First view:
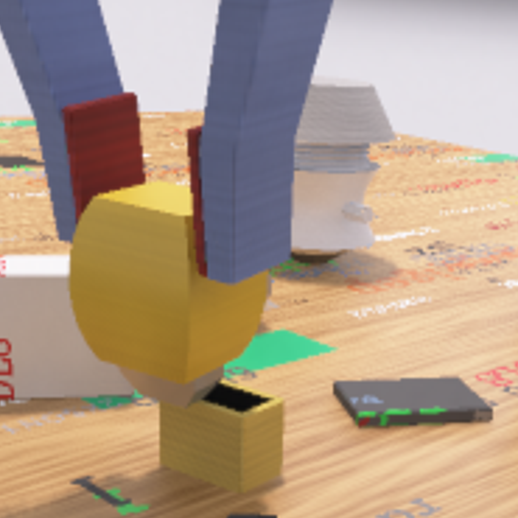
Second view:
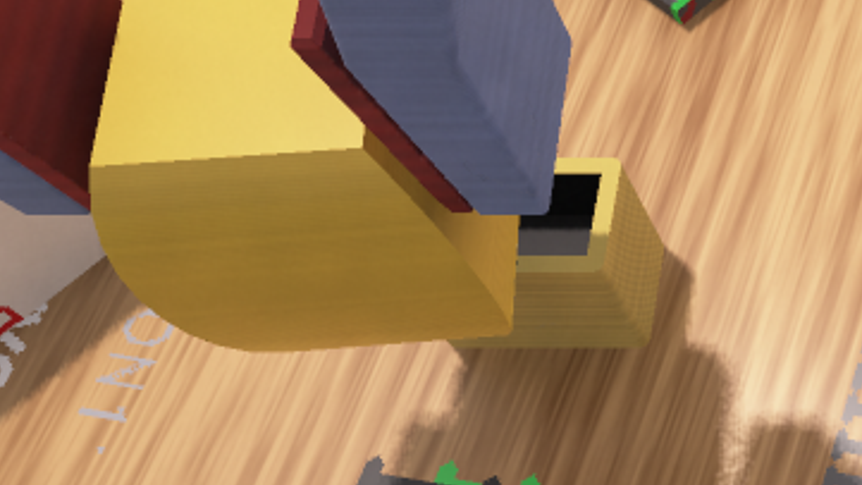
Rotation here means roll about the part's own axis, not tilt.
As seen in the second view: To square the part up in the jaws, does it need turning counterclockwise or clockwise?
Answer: Clockwise
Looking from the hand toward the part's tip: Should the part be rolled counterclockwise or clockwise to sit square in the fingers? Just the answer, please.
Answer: Clockwise
